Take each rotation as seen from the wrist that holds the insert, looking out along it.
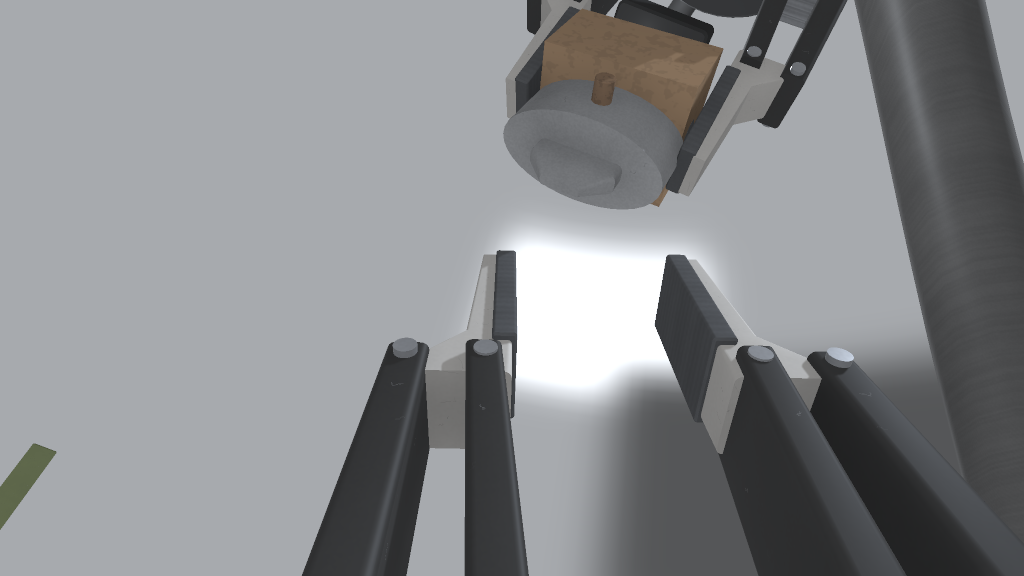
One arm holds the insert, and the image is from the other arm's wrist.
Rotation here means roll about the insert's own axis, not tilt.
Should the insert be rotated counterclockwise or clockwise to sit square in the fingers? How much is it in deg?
counterclockwise, 4 degrees

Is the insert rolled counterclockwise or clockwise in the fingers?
clockwise
